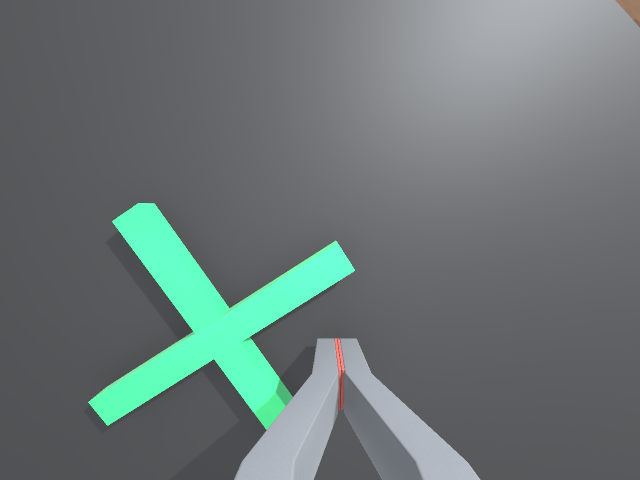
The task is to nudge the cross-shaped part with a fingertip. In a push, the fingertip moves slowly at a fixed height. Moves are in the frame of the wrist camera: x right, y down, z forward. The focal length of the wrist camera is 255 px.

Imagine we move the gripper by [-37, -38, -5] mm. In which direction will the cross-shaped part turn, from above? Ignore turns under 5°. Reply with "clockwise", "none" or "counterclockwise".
counterclockwise
